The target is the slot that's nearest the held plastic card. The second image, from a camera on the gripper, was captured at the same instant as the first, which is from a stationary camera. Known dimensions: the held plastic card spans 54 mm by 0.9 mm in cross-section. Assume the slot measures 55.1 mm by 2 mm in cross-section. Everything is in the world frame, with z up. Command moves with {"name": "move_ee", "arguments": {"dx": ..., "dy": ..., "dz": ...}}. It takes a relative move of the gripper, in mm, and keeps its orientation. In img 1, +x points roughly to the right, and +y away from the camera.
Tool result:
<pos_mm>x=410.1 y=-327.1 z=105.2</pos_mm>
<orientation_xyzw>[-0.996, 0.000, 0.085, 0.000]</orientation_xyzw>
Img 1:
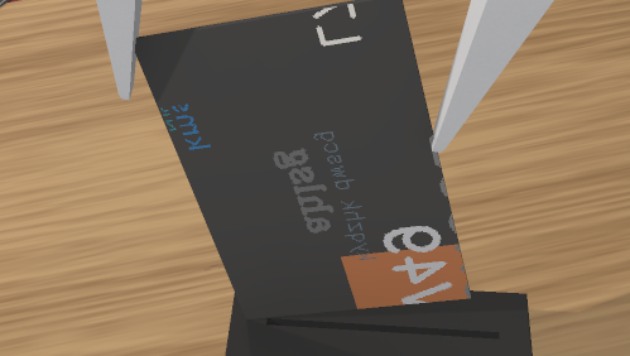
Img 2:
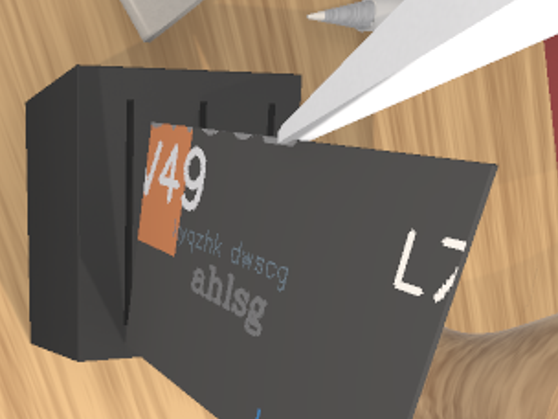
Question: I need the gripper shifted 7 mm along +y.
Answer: {"name": "move_ee", "arguments": {"dx": 0.0, "dy": 7.0, "dz": 0.0}}
